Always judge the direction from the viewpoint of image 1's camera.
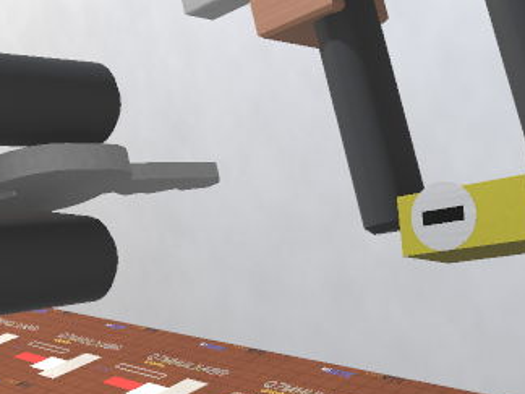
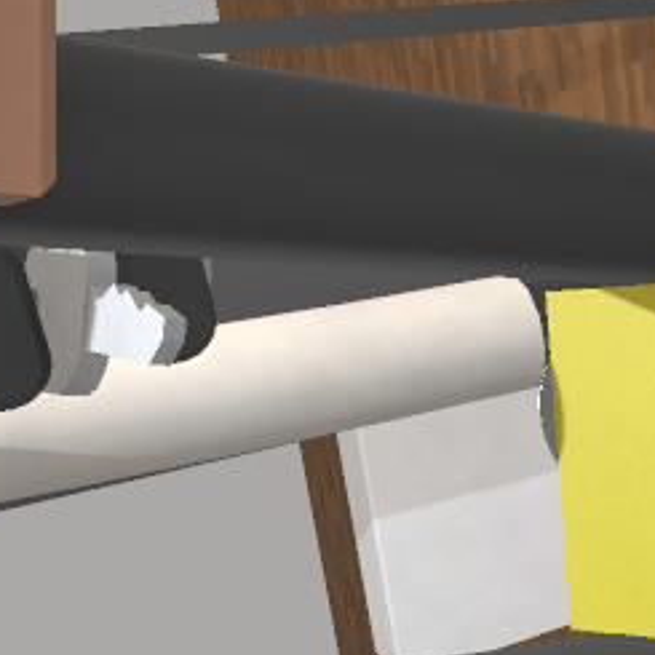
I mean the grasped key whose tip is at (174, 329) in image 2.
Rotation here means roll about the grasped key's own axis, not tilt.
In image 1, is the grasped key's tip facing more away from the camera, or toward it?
Away

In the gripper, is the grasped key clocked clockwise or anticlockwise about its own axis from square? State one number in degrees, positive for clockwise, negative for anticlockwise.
-20
